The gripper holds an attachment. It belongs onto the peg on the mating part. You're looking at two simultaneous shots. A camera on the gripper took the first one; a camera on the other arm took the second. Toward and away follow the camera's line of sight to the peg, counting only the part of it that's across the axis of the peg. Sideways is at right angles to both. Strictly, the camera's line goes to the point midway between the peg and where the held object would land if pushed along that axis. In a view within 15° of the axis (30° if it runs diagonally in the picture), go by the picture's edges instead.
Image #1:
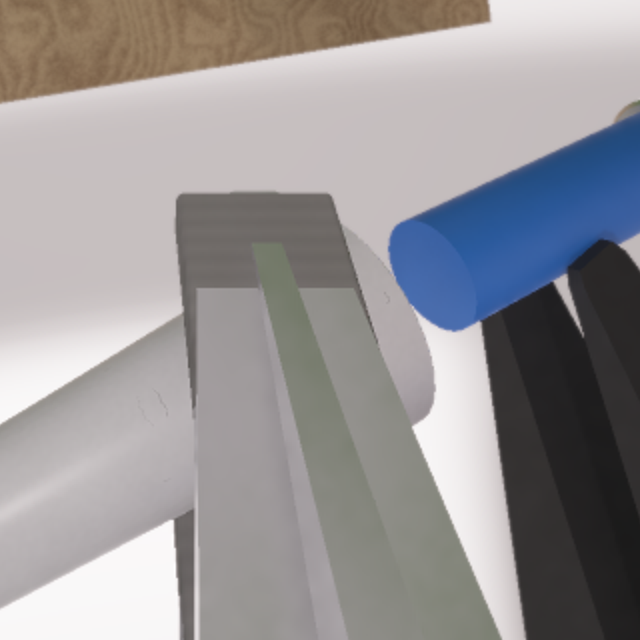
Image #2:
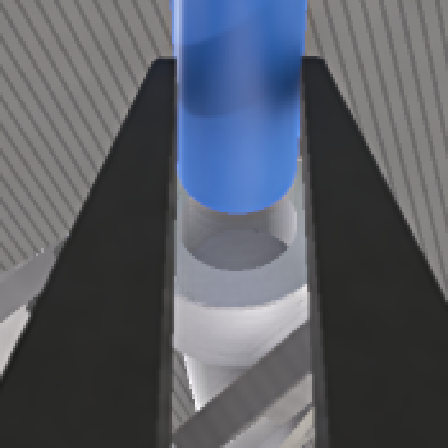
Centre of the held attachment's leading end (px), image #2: x=237, y=222
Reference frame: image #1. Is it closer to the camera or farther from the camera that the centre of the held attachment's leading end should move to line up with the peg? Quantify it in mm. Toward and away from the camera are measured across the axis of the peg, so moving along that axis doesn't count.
0.3 mm closer
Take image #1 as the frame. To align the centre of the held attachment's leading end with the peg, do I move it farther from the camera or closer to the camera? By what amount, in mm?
0.3 mm closer
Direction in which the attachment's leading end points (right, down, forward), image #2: [-0.02, -0.66, -0.75]
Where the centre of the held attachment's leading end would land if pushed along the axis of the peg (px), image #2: x=238, y=165
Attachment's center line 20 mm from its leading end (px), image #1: x=209, y=396
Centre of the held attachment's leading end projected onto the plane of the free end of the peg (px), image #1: x=429, y=276
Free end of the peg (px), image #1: x=430, y=275
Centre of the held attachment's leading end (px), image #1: x=354, y=314
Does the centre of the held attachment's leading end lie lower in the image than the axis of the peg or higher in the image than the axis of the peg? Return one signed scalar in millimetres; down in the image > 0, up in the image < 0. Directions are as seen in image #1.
0.1
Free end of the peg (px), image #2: x=237, y=164
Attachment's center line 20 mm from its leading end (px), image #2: x=244, y=319
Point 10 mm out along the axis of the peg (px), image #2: x=236, y=213
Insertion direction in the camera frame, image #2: [0.03, -0.61, -0.79]
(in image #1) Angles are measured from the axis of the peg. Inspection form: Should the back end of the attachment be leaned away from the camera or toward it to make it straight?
The back end should be leaned 4.6° toward the camera.
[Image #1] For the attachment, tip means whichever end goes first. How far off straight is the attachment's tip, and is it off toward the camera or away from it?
4.6°, toward the camera
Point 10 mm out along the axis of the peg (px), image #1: x=366, y=307
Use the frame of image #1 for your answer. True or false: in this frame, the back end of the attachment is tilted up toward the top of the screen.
False
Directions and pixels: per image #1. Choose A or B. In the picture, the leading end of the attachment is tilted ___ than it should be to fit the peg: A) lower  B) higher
B
